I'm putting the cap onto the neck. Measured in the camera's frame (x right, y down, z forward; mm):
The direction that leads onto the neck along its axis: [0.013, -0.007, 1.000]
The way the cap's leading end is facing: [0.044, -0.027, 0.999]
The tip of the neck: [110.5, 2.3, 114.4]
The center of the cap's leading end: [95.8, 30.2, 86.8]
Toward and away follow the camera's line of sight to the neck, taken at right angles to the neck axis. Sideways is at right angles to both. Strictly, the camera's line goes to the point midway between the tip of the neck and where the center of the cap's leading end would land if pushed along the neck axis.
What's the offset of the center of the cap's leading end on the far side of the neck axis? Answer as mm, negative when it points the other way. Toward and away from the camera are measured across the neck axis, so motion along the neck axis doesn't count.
-9.7
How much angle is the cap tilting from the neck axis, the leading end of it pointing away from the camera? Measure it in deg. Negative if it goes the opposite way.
2
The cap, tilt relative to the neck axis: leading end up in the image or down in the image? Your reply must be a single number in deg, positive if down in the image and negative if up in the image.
-1
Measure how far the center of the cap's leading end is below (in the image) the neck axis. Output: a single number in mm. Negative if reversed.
29.7
